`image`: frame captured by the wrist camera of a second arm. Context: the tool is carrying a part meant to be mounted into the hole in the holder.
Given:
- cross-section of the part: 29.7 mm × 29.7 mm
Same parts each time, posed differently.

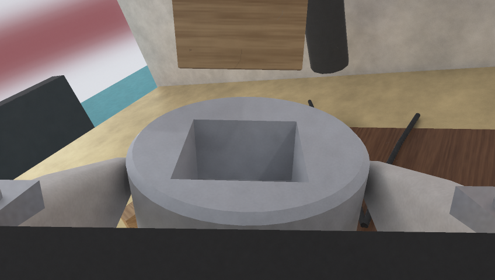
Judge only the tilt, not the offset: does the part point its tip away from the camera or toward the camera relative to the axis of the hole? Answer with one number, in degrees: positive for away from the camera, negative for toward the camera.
0.0
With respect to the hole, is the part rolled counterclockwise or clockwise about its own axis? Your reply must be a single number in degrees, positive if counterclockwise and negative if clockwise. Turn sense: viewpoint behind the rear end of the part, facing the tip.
0.0
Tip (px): [242, 53]
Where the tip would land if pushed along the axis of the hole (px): [242, 146]

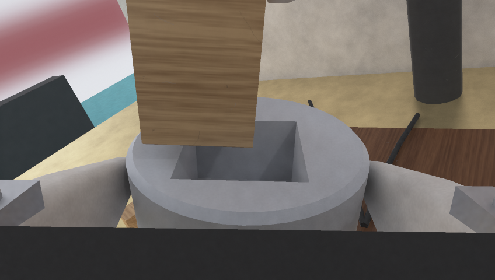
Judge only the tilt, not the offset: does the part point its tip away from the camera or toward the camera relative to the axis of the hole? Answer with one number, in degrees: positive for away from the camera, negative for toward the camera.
+3.3
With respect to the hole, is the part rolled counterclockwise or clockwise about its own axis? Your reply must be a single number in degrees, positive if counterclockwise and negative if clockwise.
+4.3
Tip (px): [201, 120]
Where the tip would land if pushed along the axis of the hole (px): [203, 145]
